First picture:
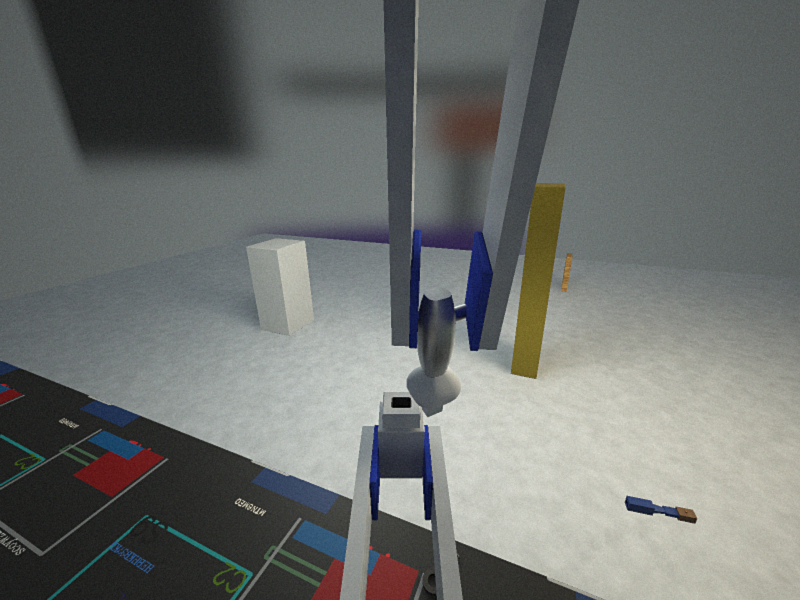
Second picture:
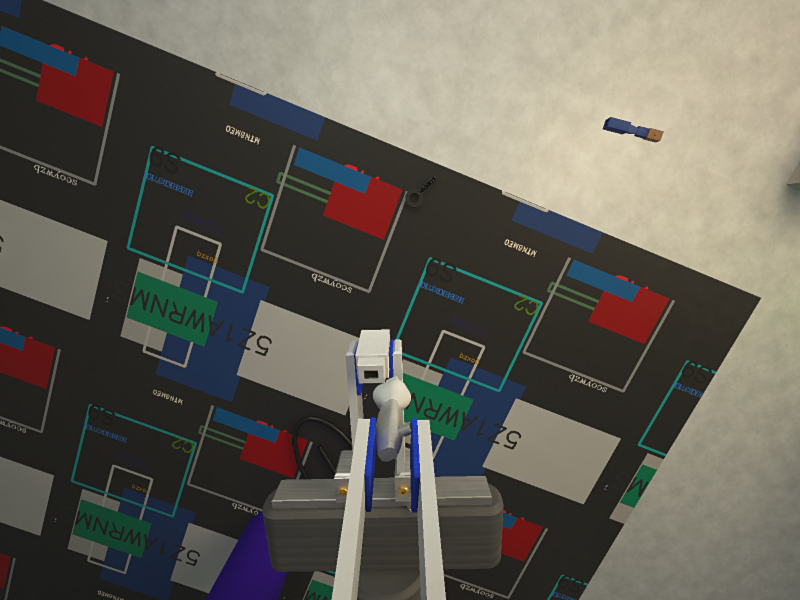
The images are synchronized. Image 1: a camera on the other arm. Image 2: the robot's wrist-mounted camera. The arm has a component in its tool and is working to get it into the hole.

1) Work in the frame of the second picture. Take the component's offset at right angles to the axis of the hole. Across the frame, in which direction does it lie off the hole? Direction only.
right

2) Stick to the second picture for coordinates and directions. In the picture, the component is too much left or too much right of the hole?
Too much right

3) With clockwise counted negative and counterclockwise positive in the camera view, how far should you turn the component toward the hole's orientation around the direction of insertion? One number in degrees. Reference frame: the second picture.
-26°

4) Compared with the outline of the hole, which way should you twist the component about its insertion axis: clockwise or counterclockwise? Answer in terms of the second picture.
Twist it clockwise.

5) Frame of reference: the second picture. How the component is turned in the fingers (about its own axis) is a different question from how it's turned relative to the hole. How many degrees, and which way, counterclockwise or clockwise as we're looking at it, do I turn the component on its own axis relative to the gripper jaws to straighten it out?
30 degrees clockwise

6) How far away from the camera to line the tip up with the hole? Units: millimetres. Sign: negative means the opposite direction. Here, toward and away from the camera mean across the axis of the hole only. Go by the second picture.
-2.2

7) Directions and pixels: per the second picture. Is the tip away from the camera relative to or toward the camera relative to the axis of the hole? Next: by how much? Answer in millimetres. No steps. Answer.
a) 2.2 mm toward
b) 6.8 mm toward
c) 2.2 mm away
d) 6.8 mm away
c

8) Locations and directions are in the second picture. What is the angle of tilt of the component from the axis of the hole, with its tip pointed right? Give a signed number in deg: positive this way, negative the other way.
1
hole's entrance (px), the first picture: [401, 402]
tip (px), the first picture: [432, 410]
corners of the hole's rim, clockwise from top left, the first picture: [392, 397], [410, 397], [410, 407], [392, 407]
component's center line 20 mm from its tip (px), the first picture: [434, 365]
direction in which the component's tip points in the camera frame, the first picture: [0.02, 0.84, 0.54]
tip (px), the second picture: [393, 380]
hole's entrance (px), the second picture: [371, 374]
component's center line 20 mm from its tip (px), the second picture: [391, 408]
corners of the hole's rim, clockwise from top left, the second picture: [364, 371], [377, 370], [377, 377], [364, 378]
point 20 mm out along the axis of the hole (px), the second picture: [367, 401]
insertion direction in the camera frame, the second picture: [0.00, -0.37, 0.93]
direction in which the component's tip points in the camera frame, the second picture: [0.02, -0.37, 0.93]
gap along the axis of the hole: 0.2 mm
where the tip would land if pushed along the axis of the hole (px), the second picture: [393, 380]
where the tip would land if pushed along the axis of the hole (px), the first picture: [432, 411]

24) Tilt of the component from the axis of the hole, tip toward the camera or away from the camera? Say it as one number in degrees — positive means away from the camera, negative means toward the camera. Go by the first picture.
0
